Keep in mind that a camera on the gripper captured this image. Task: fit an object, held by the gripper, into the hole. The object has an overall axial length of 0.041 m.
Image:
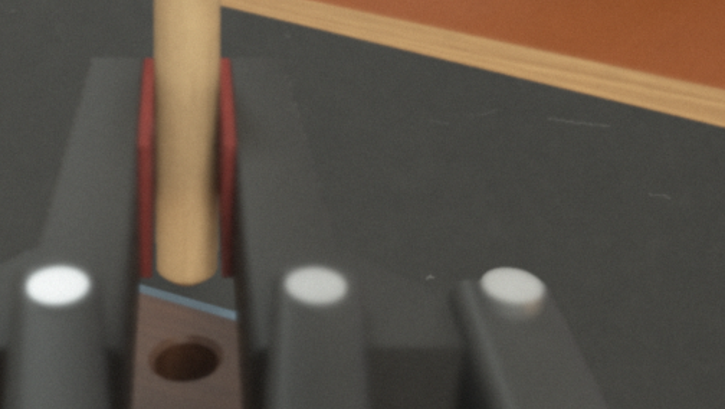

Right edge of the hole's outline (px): (218, 354)
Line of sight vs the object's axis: 56 deg
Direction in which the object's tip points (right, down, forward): [0.00, 0.91, 0.41]
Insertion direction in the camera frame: [0.07, 0.91, 0.40]
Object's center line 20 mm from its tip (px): (187, 126)
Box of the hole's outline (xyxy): [153, 338, 217, 378]
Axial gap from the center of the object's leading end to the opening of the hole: 12.2 mm
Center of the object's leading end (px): (187, 274)
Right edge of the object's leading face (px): (207, 273)
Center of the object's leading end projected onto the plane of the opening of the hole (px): (194, 357)

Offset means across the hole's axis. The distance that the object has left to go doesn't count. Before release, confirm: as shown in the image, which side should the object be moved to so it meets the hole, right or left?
Left

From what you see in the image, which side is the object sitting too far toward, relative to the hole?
The right
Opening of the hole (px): (185, 357)

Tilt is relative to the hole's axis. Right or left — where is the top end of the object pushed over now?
It is pushed over to the right.

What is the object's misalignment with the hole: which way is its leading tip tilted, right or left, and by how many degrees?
Left, 4 degrees

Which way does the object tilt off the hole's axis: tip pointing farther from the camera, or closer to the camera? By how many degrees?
1 deg farther
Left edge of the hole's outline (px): (153, 360)
